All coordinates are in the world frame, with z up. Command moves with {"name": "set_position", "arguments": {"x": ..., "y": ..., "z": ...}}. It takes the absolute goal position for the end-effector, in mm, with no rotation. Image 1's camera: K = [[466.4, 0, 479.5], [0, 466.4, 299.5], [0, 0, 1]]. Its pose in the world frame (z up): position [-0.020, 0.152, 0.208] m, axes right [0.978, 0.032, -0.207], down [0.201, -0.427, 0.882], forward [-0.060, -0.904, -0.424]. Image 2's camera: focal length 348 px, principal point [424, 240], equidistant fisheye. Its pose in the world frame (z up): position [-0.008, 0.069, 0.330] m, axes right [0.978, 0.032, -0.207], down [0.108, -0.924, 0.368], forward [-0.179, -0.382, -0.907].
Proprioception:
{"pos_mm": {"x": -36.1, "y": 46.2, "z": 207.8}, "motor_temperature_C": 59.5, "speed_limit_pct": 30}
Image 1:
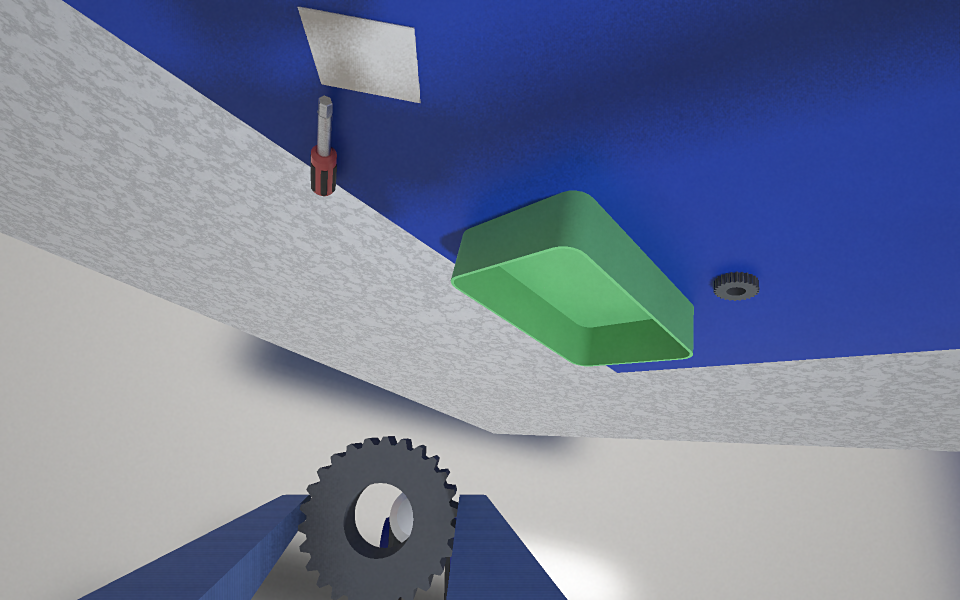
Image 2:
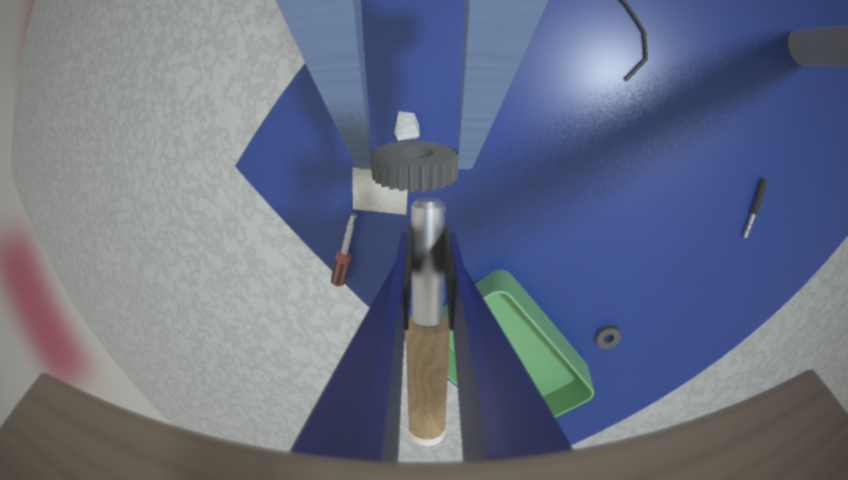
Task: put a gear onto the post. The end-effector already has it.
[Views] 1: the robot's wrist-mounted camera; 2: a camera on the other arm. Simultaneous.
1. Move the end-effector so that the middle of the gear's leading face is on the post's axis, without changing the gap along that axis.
{"name": "set_position", "arguments": {"x": -31.3, "y": 46.3, "z": 206.5}}

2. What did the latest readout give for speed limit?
30%
